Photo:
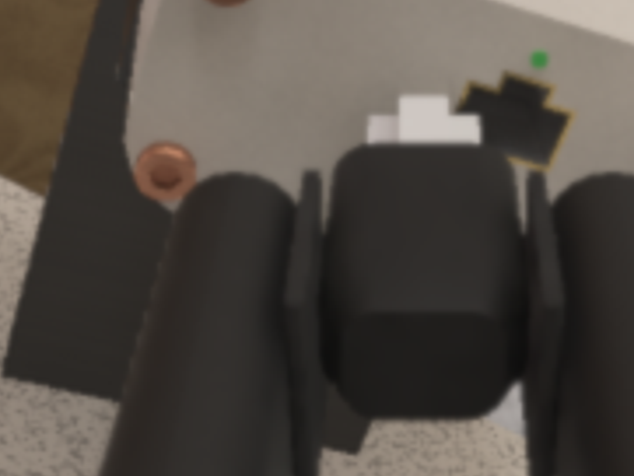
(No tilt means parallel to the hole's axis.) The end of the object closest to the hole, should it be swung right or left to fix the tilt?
It should be swung left.
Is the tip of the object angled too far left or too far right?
Too far right
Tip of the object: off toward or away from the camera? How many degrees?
Away, 4°
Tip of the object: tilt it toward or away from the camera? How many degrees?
Toward, 4°
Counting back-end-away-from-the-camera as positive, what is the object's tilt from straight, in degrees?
-4 degrees
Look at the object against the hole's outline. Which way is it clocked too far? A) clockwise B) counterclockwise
B
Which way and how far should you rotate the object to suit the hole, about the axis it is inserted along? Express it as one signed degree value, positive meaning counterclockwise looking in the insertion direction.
-20°
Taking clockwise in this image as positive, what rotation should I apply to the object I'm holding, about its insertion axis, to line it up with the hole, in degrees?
+20°
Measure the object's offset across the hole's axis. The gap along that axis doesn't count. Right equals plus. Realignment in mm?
9 mm
